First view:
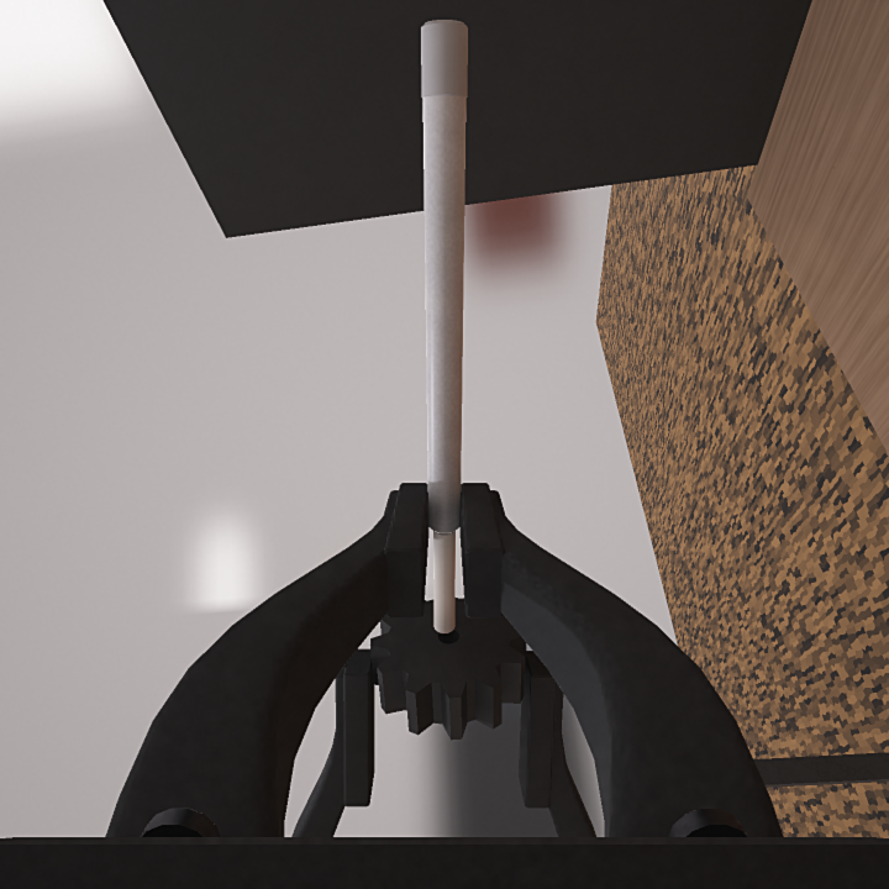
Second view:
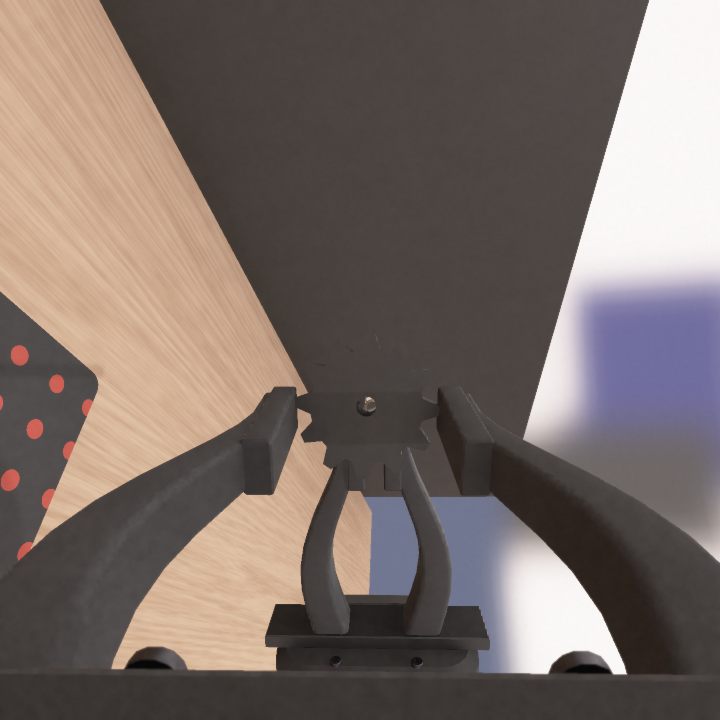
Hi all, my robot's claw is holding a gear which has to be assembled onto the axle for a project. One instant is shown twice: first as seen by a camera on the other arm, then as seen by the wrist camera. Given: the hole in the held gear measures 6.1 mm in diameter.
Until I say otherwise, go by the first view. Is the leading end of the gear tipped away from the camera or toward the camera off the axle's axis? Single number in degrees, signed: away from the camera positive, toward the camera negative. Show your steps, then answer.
Leading end at (448, 636)
10 mm back along its center line: (449, 663)
If it were straight, that would be at (448, 663)
The difference has a component of 0.6 px toward the camera
At about 2.6 px/mm, that's 0.6 / 2.6 = 0.2 mm
Its tail end leans asin(0.2 / 10) = 1° that way, so its leading end points away from the camera
So: 1
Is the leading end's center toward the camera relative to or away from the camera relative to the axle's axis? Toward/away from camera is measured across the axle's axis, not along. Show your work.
Leading end at (448, 636), axle at (444, 628)
Gap along the axis ≈ 4.7 mm
Pushed straight on, it lands at (448, 623)
Its miss has a component of 5.2 px away from the camera
Scale that way ≈ 2.5 px/mm
Offset = 5.2 / 2.5 = 2.1 mm
So: away
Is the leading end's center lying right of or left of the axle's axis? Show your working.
Leading end at (448, 636), axle at (444, 628)
Gap along the axis ≈ 4.7 mm
Pushed straight on, it lands at (448, 623)
Its miss has a component of 4.2 px right
Scale that way ≈ 3.6 px/mm
Offset = 4.2 / 3.6 = 1.2 mm
So: right
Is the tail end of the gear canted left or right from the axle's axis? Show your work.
Leading end at (448, 636)
10 mm back along its center line: (449, 663)
If it were straight, that would be at (448, 663)
The difference has a component of 1.2 px right
At about 3.45 px/mm, that's 1.2 / 3.45 = 0.3 mm
Its tail end leans asin(0.3 / 10) = 2° that way, so its leading end points left
So: right
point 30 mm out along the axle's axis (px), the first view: (444, 707)
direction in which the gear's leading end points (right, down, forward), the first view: [-0.03, -0.92, -0.39]
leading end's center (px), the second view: (368, 402)
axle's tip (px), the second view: (372, 407)
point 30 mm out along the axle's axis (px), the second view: (371, 415)
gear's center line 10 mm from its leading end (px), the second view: (367, 405)
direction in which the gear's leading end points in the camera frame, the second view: [0.07, 0.00, 1.00]
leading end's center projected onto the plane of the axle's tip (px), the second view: (369, 401)
